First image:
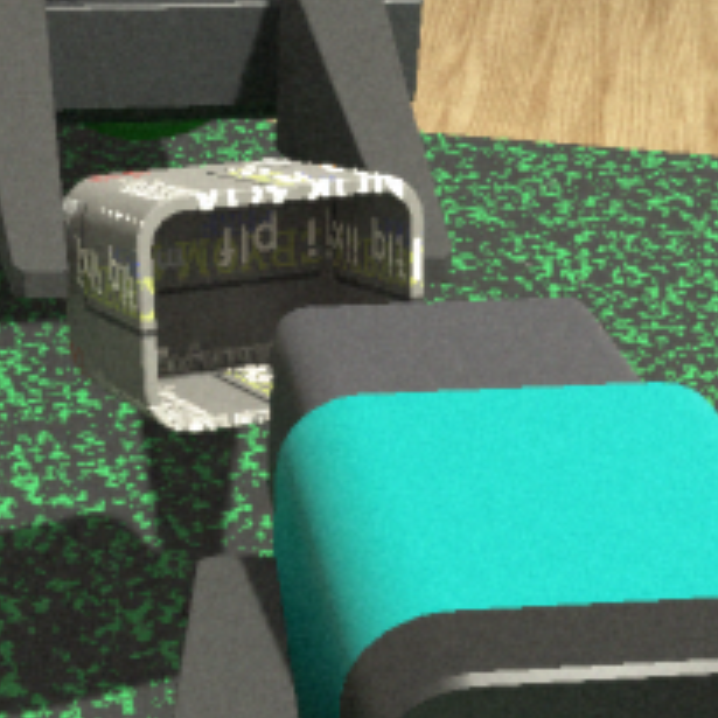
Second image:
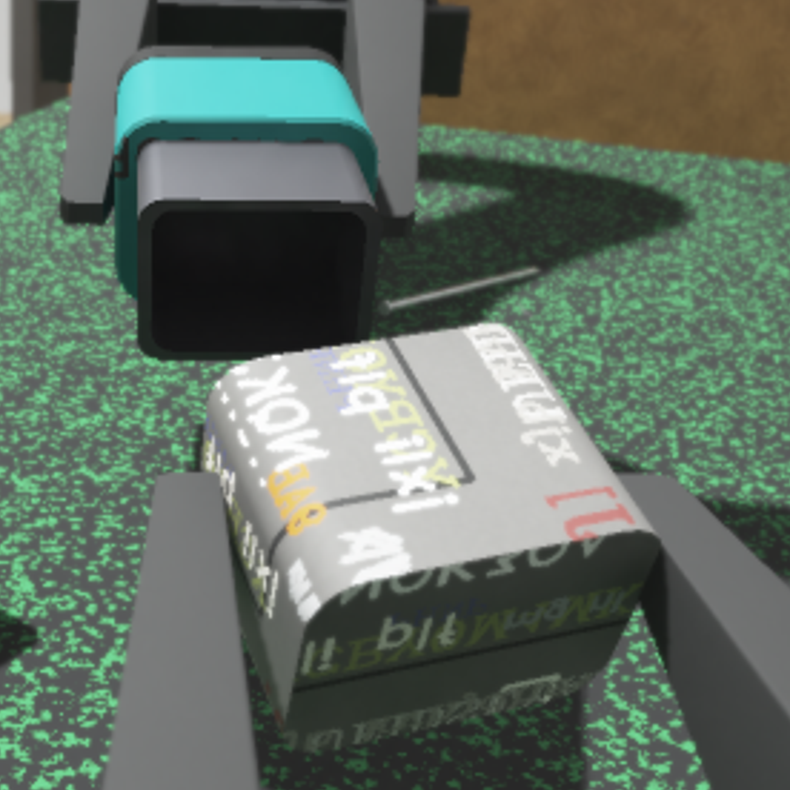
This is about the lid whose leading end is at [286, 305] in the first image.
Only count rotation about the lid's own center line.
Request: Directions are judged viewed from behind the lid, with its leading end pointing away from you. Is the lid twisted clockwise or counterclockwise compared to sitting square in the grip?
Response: clockwise

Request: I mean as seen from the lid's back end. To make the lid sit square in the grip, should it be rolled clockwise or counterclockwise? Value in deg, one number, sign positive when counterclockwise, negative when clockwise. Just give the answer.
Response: +2

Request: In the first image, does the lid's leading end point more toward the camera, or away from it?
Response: toward

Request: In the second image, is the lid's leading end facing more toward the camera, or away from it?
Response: away
